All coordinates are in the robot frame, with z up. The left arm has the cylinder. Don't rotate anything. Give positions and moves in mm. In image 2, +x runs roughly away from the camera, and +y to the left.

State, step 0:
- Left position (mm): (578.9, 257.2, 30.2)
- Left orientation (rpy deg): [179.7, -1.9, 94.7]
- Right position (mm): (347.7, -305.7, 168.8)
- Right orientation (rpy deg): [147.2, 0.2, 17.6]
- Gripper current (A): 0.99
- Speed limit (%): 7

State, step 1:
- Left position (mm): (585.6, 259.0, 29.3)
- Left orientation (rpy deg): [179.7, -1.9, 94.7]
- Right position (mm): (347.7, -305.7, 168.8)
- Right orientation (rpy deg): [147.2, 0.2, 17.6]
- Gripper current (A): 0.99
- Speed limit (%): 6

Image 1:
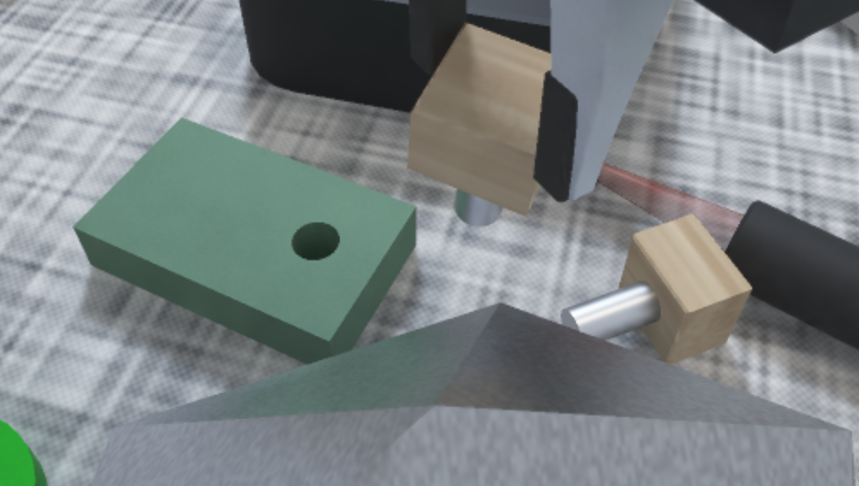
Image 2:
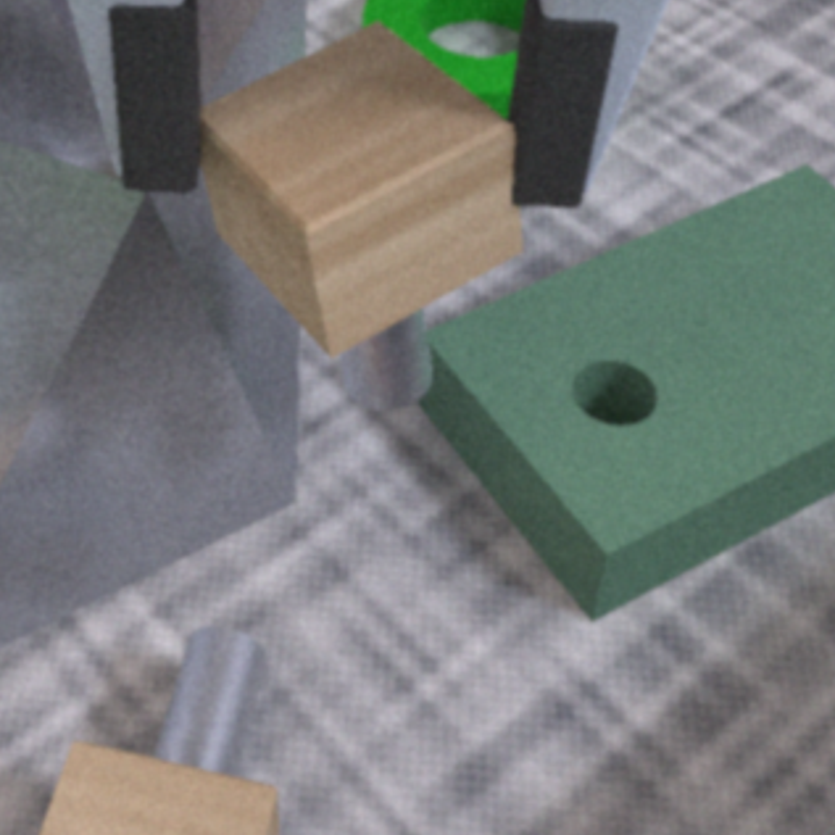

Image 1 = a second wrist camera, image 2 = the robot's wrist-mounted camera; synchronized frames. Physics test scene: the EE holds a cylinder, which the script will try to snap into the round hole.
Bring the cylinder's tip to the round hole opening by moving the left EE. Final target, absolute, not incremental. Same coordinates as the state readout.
(607.7, 233.8, 3.8)

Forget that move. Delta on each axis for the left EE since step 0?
(6.7, 1.8, -0.9)

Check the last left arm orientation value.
[179.7, -1.9, 94.7]
